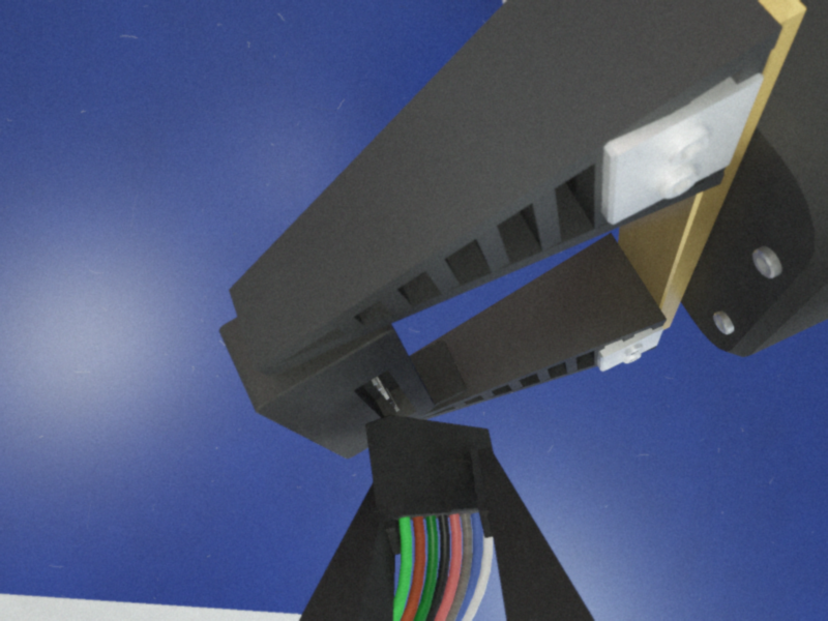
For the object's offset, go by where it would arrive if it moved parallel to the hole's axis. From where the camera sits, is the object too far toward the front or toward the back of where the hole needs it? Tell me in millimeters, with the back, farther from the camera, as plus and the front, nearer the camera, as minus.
+7.8 mm
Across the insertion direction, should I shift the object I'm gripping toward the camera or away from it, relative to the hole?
I should shift it toward the camera.
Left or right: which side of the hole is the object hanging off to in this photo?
right
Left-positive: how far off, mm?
-5.5 mm
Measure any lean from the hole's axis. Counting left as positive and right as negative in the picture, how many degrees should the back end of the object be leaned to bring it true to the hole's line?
-20°
